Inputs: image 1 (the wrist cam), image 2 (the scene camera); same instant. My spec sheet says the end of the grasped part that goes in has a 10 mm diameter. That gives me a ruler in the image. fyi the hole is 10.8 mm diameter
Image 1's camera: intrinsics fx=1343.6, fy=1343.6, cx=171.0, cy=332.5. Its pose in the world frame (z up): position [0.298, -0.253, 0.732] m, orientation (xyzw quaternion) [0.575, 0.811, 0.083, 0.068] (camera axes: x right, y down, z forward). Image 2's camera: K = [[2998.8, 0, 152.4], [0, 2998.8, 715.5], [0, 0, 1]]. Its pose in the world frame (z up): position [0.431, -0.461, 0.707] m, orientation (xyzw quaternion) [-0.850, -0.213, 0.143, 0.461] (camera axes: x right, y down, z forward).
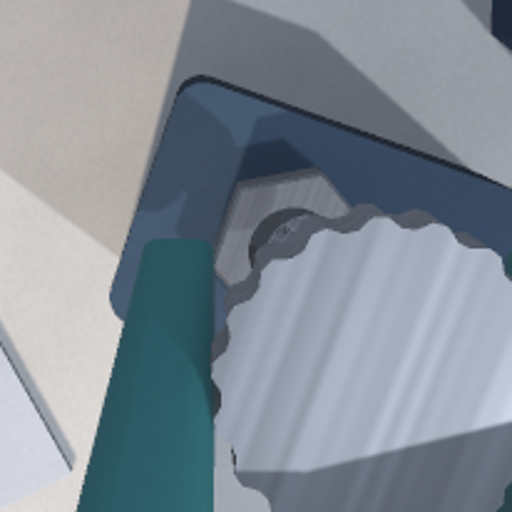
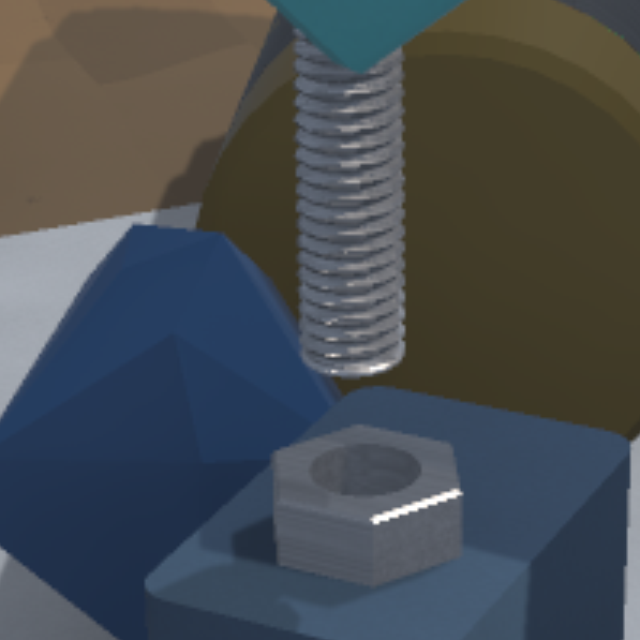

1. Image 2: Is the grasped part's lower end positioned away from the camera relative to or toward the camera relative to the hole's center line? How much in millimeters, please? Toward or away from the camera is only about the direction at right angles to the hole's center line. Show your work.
Tip at (352, 356), hole at (365, 469)
Gap along the axis ≈ 11.5 mm
Pushed straight in, it lands at (353, 465)
Its miss has a component of 4.4 px away from the camera
Scale that way ≈ 4.88 px/mm
Offset = 4.4 / 4.88 = 0.9 mm
Final answer: 0.9 mm away
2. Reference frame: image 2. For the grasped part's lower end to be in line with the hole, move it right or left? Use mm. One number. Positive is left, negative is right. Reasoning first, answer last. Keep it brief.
Tip at (352, 356), hole at (365, 469)
Gap along the axis ≈ 11.5 mm
Pushed straight in, it lands at (353, 465)
Its miss has a component of 11.4 px left
Scale that way ≈ 10.47 px/mm
Offset = 11.4 / 10.47 = 1.1 mm
Final answer: -1.1
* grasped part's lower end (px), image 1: (308, 257)
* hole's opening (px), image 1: (293, 252)
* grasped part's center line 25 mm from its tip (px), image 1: (332, 299)
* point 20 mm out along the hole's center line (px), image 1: (307, 281)
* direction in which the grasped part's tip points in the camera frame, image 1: [0.01, -0.21, 0.98]
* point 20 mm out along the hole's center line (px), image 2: (363, 276)
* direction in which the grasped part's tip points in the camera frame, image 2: [0.05, 0.85, 0.53]
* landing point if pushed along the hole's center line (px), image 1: (299, 242)
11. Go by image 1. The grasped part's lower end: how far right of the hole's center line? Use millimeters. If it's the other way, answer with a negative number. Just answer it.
0.8
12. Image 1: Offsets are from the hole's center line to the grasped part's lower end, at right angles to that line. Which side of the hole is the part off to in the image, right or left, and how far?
Right, 0.8 mm
